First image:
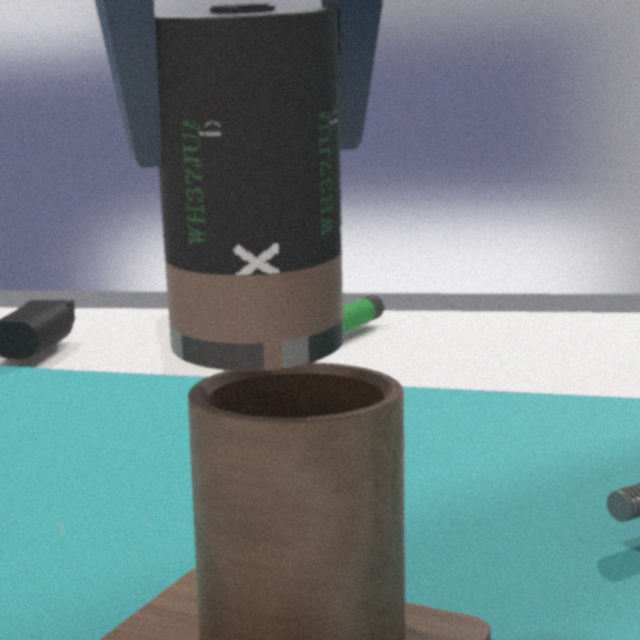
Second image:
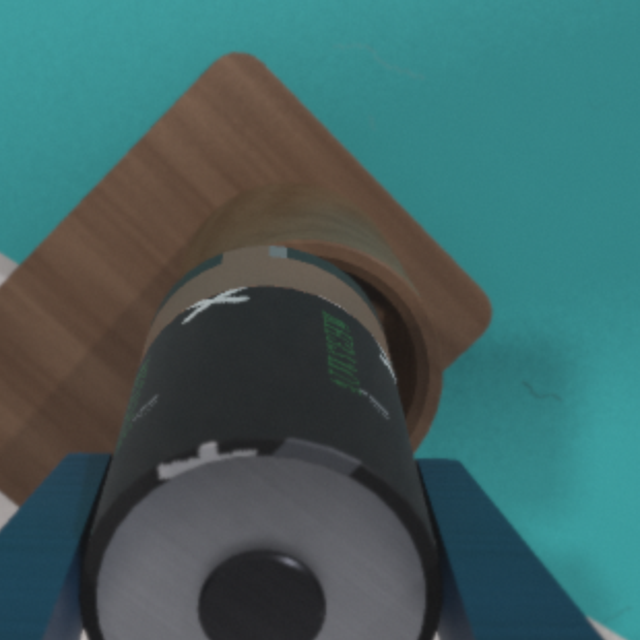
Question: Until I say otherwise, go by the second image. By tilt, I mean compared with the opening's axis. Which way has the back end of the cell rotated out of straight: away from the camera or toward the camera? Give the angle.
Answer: Away from the camera, 4°
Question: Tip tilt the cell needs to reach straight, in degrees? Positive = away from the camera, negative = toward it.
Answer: +4°
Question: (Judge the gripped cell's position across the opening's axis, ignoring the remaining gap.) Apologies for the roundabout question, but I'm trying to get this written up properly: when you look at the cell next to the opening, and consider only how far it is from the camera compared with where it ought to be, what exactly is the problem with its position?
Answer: It's too close to the camera
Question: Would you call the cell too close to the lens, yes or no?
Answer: Yes
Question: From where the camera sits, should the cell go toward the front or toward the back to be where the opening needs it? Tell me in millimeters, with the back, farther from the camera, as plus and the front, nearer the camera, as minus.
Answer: +6 mm
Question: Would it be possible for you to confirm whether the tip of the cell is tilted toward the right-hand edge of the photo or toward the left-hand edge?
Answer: It is tilted toward the right-hand edge.
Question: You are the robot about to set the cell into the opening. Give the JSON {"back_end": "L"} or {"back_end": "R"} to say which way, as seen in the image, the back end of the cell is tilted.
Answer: {"back_end": "L"}
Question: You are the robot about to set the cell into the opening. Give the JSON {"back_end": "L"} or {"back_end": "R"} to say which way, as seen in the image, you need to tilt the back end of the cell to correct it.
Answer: {"back_end": "R"}
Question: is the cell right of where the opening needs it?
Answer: no
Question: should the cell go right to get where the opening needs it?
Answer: yes
